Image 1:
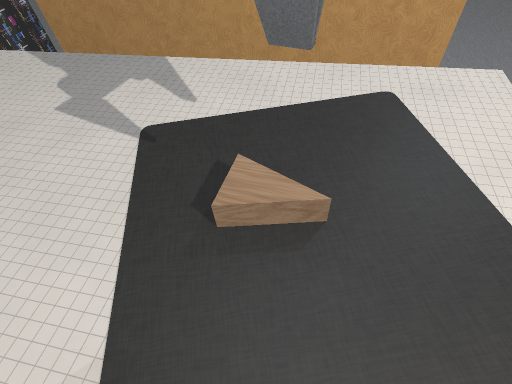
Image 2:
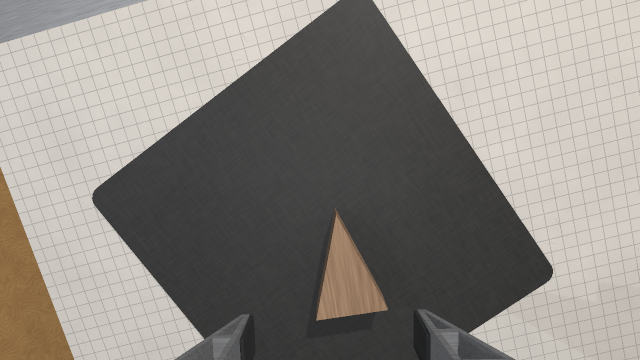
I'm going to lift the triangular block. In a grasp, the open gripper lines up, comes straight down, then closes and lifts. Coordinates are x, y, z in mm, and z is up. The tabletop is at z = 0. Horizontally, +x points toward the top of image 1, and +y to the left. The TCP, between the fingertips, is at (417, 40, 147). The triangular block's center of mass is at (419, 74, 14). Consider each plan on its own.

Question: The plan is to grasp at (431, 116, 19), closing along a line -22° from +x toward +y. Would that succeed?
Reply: No.

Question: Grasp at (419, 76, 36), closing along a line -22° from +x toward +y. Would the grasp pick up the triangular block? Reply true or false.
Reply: false

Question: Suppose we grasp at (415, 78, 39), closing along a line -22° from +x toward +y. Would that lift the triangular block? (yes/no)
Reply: no
